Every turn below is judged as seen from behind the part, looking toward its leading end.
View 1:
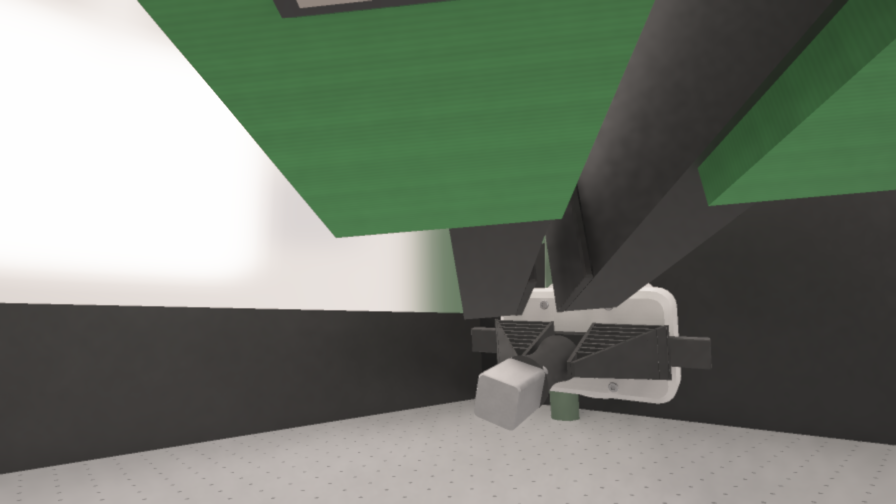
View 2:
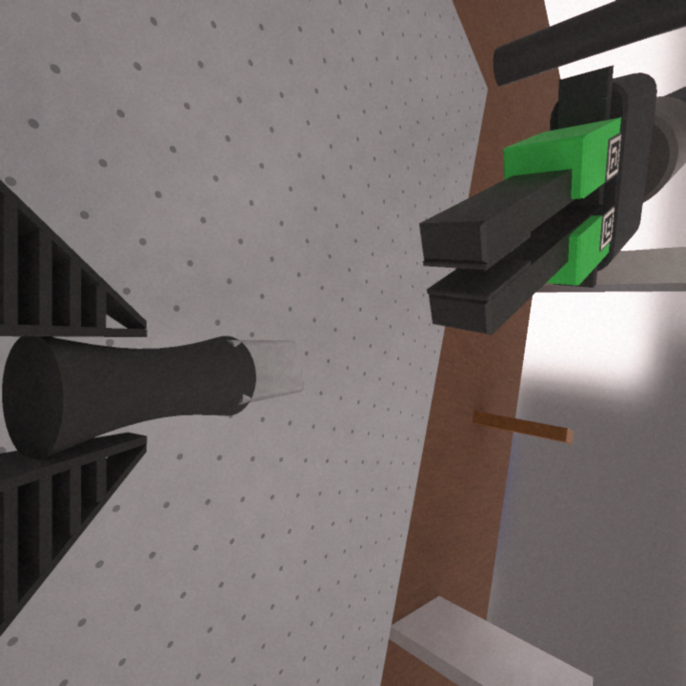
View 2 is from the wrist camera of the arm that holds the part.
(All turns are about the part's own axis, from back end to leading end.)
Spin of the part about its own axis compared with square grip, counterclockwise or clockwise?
counterclockwise
